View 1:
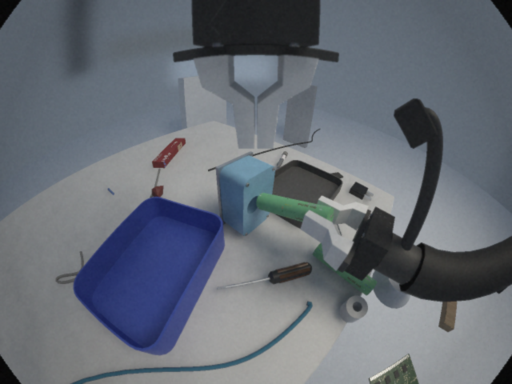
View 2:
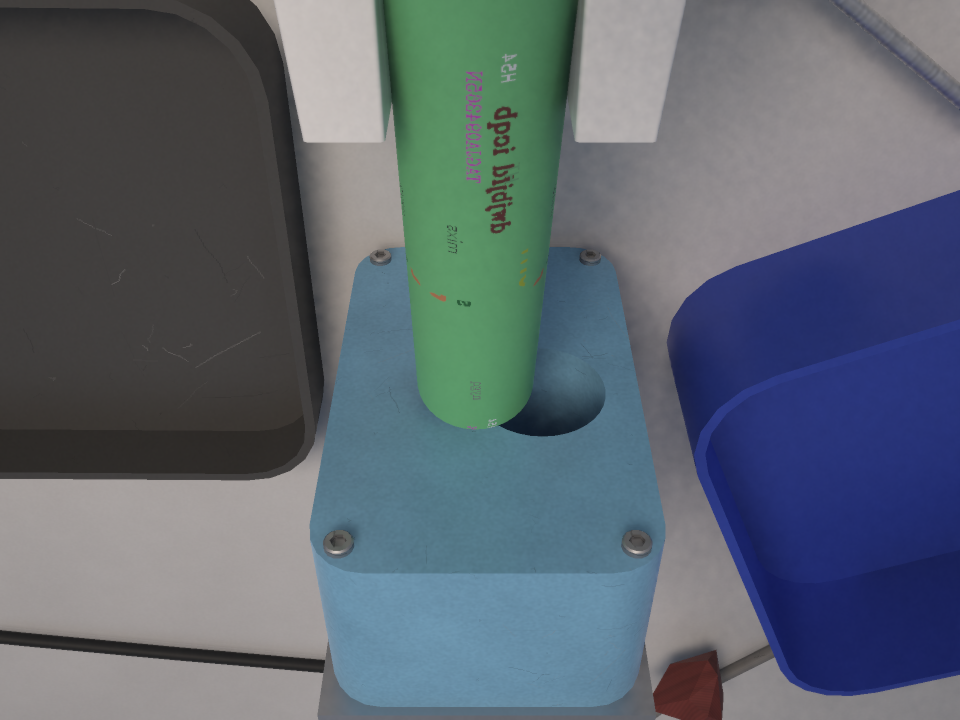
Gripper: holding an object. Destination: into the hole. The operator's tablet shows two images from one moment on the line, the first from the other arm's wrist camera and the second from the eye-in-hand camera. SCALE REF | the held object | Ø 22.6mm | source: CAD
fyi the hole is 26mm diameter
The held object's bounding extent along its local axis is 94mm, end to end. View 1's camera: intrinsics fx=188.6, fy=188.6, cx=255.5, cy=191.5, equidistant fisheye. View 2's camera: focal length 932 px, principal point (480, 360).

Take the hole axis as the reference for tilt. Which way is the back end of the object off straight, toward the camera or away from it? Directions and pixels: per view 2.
Toward the camera, by 18°.
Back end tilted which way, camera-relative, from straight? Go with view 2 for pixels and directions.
Toward the camera.
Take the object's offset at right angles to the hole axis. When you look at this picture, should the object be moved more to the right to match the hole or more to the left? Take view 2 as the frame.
right
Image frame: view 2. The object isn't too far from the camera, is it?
No, it isn't.
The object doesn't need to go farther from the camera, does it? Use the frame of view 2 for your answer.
Yes, it does.
